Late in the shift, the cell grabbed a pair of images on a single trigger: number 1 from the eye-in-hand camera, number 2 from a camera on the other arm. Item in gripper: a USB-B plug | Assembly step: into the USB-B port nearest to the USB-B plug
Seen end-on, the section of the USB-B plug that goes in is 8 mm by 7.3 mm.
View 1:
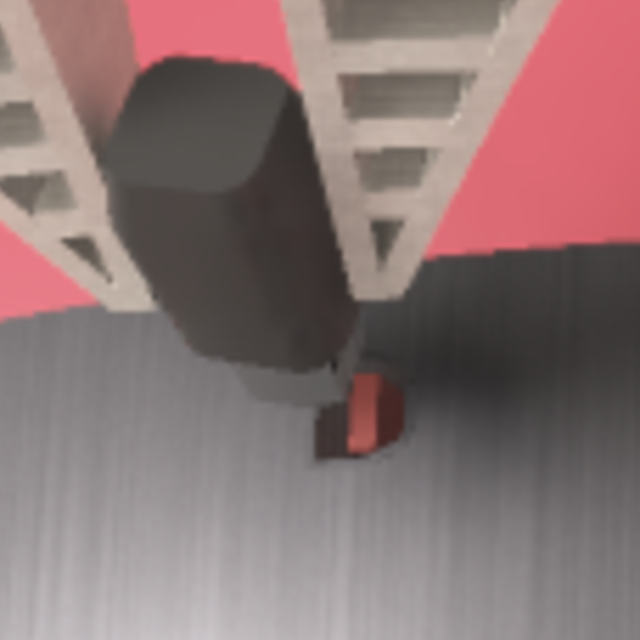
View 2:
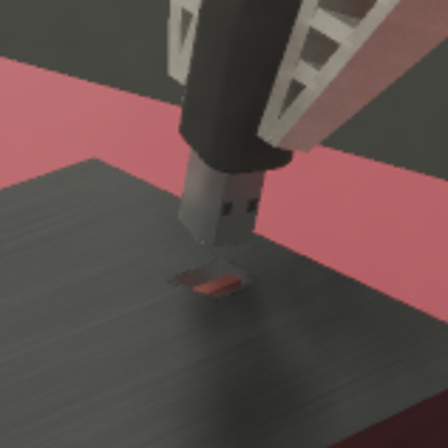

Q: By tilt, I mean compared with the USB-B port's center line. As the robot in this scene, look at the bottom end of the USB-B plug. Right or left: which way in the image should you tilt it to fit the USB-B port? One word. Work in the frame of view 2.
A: right
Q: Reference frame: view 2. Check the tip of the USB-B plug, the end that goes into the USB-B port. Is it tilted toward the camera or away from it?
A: Away from it
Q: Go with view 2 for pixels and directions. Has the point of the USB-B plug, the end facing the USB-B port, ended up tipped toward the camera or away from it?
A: Away from it
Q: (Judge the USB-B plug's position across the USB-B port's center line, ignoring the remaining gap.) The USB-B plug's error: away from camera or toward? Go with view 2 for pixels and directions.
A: Away from the camera.
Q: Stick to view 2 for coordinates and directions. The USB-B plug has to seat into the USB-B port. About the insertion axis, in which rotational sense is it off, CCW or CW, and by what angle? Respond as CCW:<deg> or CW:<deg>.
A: CW:12
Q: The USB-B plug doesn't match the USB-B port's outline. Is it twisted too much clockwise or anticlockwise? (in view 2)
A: clockwise
